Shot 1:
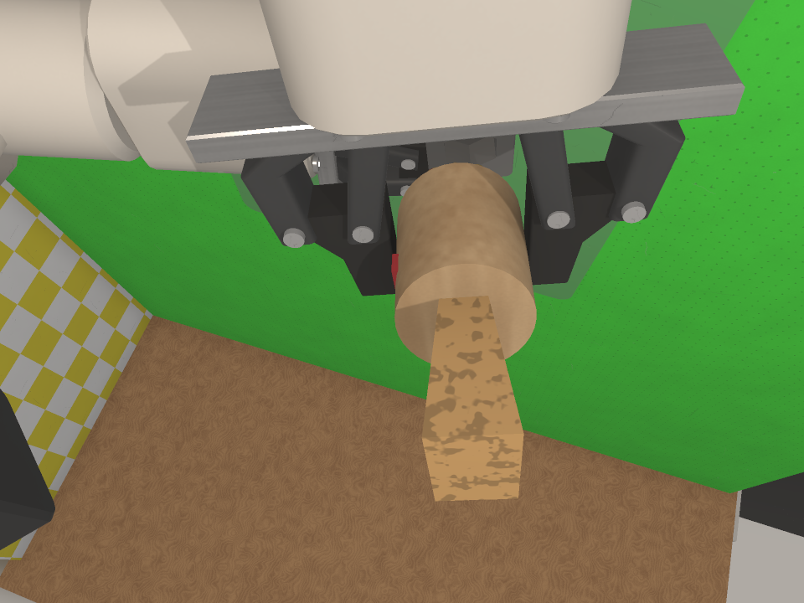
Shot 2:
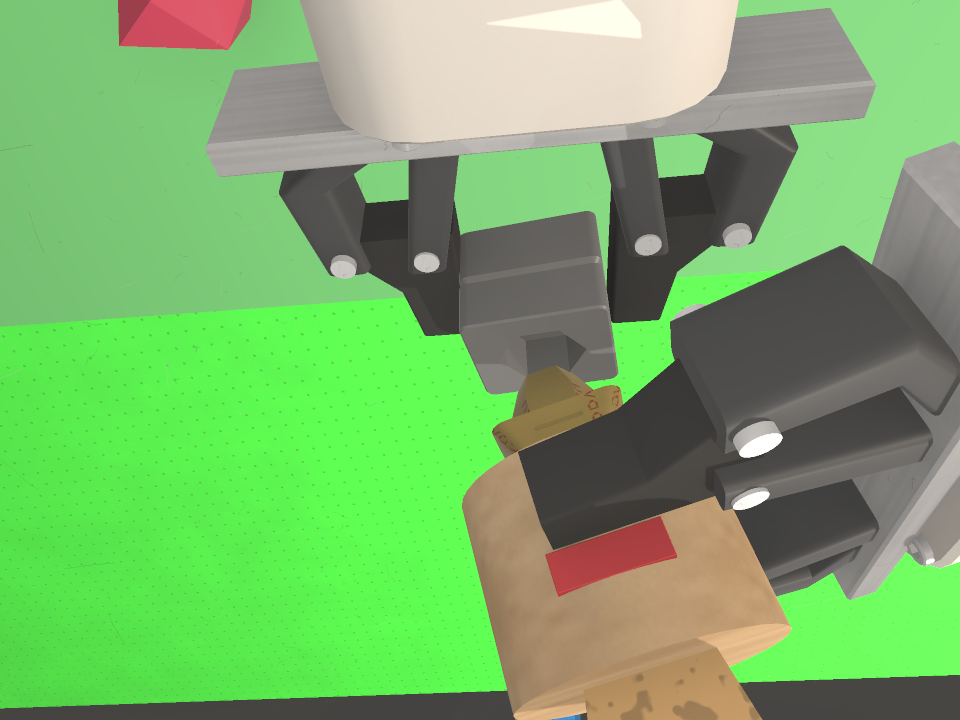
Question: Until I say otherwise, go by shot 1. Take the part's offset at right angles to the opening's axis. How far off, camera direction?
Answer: 1 mm too close to the camera.
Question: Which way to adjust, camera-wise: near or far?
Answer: Far.
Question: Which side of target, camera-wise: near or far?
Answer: Near.
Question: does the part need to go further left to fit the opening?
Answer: no
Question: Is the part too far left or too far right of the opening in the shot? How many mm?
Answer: Left, 4 mm
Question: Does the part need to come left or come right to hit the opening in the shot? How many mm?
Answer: Right, 4 mm
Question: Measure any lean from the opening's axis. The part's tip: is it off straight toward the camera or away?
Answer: Away, by 13°.
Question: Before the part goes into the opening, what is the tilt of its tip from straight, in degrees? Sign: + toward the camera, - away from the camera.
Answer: -13°
